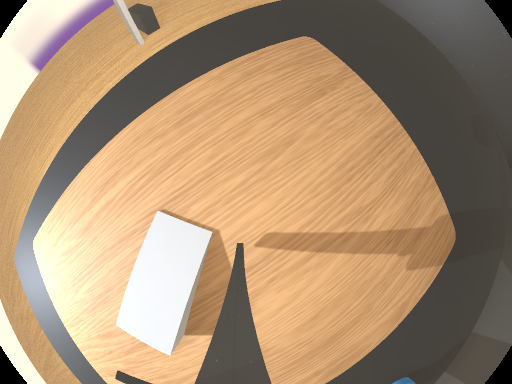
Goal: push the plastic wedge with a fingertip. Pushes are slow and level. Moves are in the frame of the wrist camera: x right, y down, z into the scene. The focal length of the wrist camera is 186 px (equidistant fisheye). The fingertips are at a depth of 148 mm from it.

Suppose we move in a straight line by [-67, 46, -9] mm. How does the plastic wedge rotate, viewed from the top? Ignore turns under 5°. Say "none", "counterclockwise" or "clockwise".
counterclockwise

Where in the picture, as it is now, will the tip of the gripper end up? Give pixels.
[168, 292]
